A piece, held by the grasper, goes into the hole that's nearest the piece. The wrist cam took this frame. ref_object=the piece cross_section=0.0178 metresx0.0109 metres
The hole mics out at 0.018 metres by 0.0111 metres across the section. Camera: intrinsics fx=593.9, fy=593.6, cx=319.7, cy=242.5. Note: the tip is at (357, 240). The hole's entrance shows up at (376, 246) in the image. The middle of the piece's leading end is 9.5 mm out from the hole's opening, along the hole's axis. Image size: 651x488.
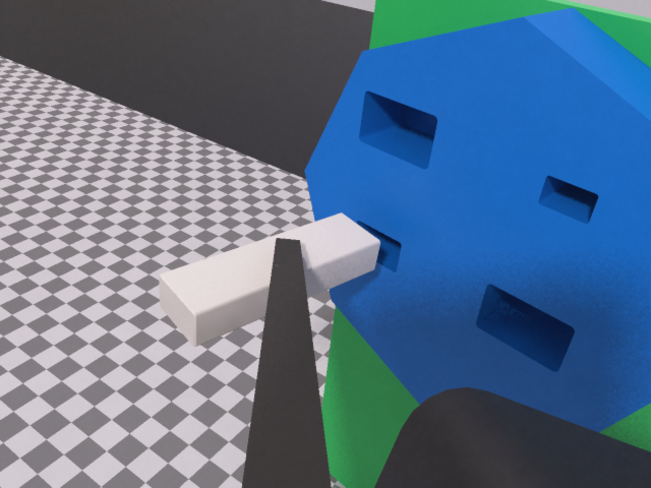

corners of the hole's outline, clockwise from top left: (357, 219), (401, 243), (396, 273), (352, 248)
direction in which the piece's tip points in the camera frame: [0.76, -0.28, 0.58]
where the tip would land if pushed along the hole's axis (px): (377, 230)

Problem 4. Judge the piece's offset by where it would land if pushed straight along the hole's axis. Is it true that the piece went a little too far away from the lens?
No

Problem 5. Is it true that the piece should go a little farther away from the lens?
Yes

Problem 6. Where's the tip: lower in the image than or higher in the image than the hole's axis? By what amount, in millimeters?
4.1 mm higher

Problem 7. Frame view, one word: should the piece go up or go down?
down

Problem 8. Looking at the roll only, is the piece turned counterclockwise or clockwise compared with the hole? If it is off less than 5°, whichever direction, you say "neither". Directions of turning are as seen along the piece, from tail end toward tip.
neither

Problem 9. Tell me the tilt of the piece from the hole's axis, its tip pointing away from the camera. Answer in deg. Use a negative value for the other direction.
-4

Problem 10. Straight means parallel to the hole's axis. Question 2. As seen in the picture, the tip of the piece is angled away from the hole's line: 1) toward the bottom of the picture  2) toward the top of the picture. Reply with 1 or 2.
1

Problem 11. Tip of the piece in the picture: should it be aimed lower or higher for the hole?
higher
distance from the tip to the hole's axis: 5.6 mm
